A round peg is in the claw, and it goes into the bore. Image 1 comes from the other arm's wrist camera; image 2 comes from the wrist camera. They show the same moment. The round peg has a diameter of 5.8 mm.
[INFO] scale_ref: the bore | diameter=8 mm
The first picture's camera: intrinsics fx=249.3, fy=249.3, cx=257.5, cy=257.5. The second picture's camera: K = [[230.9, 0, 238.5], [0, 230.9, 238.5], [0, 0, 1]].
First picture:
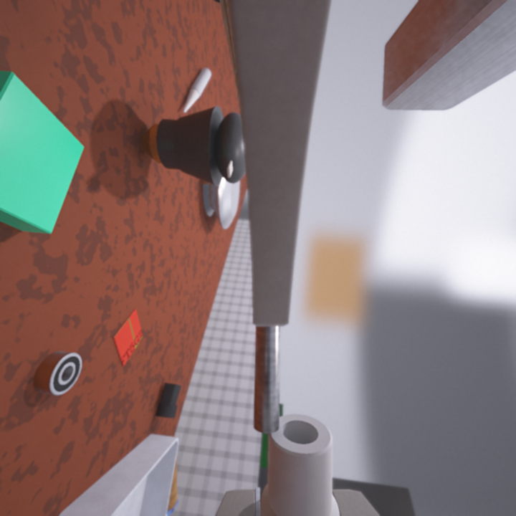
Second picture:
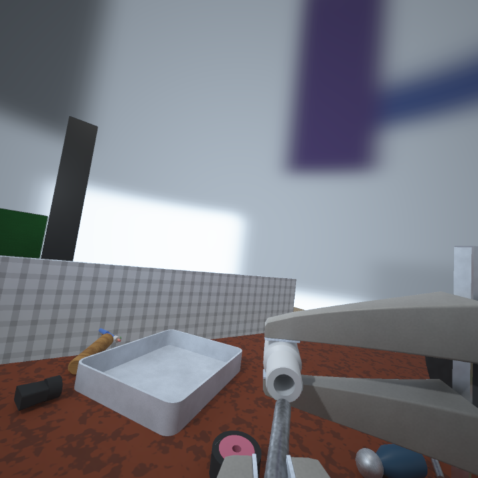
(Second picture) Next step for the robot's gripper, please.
Swing the round peg's back end 6° to the right, pivoting on its tip. Shift the round peg 1 mm to the right and 7 mm toward the viewer. Then slide it straight in.

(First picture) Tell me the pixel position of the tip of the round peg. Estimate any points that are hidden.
(266, 426)

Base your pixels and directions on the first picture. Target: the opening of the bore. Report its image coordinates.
(299, 431)

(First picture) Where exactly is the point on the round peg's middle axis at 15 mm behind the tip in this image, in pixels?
(267, 355)

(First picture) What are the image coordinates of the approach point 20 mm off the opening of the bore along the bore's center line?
(300, 339)

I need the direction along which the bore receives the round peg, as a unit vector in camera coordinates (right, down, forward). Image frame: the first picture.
[-0.02, 1.00, -0.03]

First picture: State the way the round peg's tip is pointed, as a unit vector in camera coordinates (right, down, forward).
[-0.02, 0.99, -0.15]

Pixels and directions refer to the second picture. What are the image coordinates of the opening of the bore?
(284, 384)

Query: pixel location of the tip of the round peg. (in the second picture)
(283, 406)

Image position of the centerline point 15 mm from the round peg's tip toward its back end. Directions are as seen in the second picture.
(279, 438)

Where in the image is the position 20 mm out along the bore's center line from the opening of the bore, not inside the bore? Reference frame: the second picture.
(287, 425)

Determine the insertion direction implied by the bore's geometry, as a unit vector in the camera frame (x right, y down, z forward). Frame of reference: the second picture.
[0.14, 0.03, 0.99]

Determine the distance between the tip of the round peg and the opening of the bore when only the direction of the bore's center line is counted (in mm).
1

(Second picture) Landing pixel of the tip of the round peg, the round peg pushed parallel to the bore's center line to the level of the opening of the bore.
(282, 404)

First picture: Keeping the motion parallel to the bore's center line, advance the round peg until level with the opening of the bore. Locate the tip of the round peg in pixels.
(266, 430)

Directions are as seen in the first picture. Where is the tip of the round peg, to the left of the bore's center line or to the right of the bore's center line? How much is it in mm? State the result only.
7 mm left

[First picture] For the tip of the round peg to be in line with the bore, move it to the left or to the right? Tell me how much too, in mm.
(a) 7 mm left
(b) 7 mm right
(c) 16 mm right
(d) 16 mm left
b
